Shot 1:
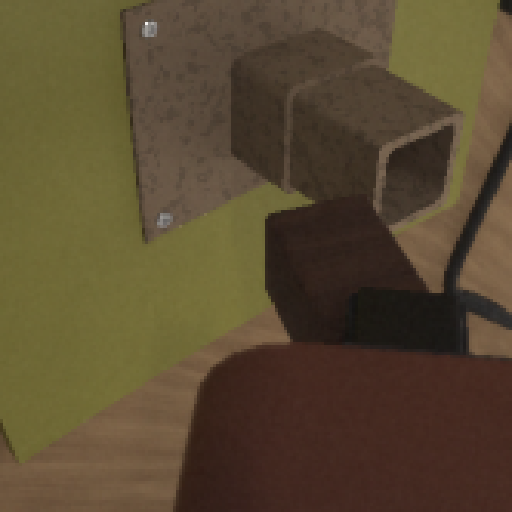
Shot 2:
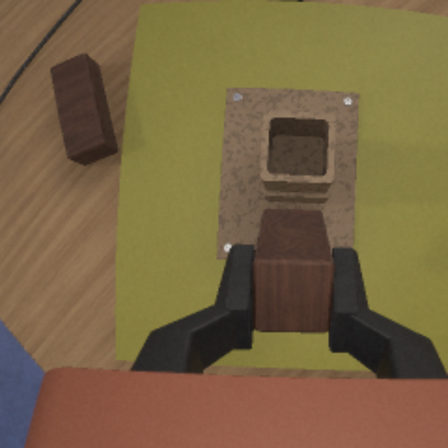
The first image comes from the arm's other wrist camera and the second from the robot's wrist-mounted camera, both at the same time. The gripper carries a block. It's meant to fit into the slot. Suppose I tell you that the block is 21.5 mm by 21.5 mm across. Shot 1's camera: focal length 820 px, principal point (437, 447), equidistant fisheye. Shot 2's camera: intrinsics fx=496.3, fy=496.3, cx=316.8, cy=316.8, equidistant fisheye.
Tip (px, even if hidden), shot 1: (313, 241)
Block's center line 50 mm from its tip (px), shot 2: (292, 294)
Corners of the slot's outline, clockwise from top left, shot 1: (387, 152), (456, 122), (442, 198), (377, 233)
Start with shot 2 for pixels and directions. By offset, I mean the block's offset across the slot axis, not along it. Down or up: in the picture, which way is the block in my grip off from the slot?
down
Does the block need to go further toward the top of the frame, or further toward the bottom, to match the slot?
Further toward the top
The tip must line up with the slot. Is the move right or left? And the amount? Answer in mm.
Right, 2 mm
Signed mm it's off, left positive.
2 mm
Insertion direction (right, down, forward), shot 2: [-0.05, -0.11, 0.99]
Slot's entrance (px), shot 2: (298, 146)
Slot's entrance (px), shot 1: (417, 177)
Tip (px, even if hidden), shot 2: (292, 237)
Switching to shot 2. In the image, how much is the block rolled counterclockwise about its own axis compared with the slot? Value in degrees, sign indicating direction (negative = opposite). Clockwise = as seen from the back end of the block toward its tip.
1
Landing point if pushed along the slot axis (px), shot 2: (292, 237)
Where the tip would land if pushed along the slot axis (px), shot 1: (301, 232)
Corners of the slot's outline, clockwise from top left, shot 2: (270, 117), (329, 119), (326, 176), (266, 174)
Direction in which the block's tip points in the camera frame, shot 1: [-0.44, -0.76, 0.47]
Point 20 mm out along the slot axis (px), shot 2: (298, 133)
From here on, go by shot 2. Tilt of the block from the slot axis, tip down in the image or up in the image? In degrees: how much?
Up, 21°
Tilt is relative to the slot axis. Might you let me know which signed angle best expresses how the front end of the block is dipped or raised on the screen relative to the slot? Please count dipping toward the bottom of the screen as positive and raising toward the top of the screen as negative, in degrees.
-21°
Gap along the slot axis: 4 mm
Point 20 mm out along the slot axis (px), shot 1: (482, 219)
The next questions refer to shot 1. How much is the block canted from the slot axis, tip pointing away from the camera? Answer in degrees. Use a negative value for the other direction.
14
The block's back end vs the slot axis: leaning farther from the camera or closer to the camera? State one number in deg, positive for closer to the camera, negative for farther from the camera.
14
